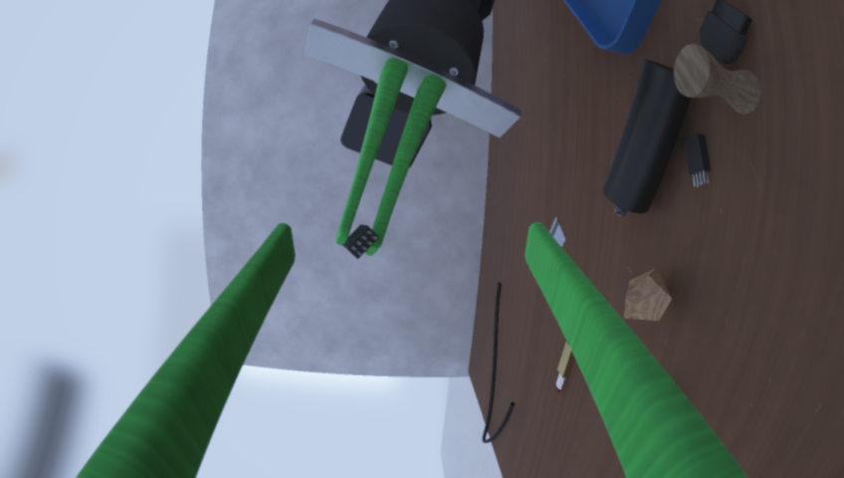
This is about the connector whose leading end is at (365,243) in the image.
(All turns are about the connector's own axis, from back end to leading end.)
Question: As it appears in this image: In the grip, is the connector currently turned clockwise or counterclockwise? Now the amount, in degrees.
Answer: clockwise, 24.0°
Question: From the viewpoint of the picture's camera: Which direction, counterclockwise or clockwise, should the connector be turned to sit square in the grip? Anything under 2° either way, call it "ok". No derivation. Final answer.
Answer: counterclockwise
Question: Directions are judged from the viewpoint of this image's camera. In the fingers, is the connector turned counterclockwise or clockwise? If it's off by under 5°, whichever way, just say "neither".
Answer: clockwise
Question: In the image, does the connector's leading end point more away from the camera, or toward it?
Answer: toward
